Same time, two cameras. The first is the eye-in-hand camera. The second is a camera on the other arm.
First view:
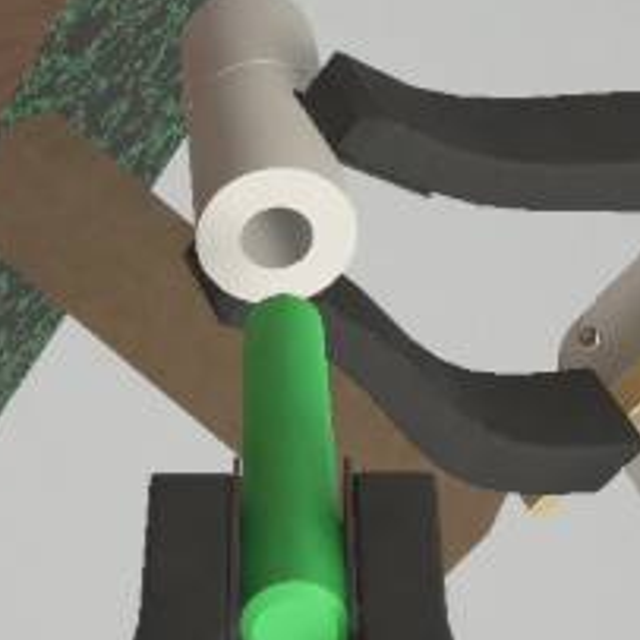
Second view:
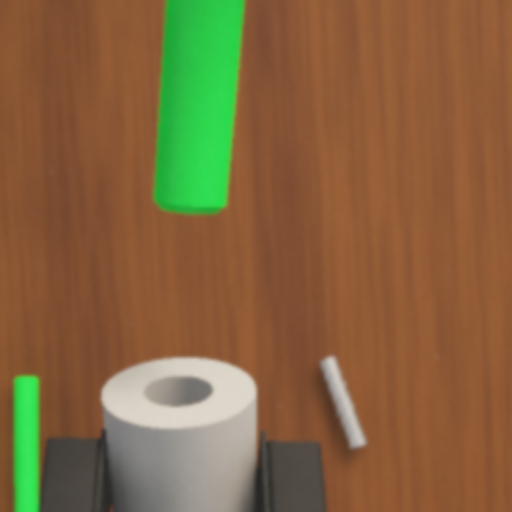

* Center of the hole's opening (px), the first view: [276, 238]
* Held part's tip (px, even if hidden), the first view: [282, 325]
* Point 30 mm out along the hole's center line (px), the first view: [298, 377]
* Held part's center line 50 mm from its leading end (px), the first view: [292, 561]
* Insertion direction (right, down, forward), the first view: [-0.07, -0.69, 0.72]
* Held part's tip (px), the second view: [188, 210]
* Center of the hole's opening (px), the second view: [178, 390]
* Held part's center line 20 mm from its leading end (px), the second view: [201, 45]
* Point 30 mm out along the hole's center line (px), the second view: [168, 179]
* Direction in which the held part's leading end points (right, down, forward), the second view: [-0.07, 0.92, 0.38]
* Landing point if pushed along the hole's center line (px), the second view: [195, 379]
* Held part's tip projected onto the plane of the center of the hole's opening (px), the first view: [265, 213]

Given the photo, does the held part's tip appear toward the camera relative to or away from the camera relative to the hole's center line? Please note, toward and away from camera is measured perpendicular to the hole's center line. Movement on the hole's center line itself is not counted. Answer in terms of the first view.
Toward

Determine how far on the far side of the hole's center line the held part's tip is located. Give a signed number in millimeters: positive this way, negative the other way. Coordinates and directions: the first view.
-4.3

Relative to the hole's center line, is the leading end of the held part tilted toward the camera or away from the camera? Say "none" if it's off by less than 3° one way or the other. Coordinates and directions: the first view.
Away

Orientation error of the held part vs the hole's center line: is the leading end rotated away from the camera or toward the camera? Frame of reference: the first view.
Away

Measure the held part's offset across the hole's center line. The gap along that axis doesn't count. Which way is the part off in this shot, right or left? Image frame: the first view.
It's off to the left.

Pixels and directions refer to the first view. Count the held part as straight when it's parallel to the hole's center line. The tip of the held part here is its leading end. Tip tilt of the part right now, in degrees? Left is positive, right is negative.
-3°

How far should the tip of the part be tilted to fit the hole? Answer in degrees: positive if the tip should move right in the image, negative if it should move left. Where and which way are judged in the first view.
-3°
